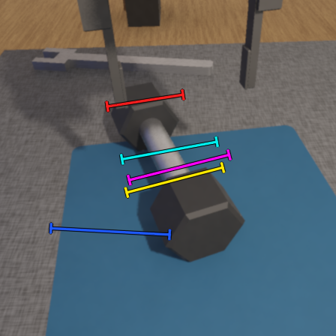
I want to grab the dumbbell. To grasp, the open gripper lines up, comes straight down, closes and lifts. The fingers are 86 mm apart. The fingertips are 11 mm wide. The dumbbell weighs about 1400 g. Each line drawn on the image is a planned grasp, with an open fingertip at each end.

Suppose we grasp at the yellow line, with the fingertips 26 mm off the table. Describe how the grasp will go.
It swings in the fingers, since they grip too far from its center of mass.
